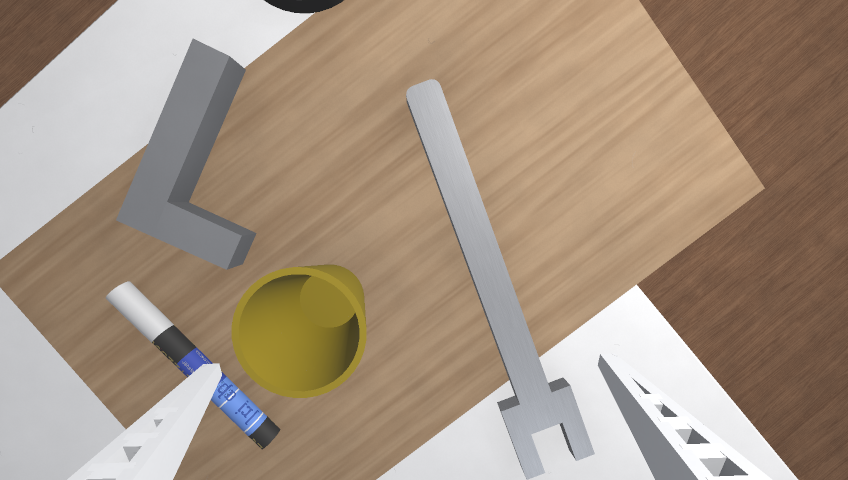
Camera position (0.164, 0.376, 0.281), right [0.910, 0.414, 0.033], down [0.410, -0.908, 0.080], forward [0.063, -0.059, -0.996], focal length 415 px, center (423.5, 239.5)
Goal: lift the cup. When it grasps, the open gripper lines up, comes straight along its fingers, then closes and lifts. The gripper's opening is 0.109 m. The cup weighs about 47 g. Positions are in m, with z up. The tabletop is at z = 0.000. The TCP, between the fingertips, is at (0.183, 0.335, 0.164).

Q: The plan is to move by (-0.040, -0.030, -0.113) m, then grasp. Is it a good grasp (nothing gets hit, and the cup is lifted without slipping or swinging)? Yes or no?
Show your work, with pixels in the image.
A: Open fingertips: (225, 309) and (422, 305)
Their height above the table: 0.051 m
Way in: clear.
The fingers overlap it by 0.031 m from their tips.
Width at the pads: 0.064 m
Once gripped, the pads press on it head-on.
Weight: about 47 g
Center of mass: (318, 312)
The pads can hold that.
Answer: Yes
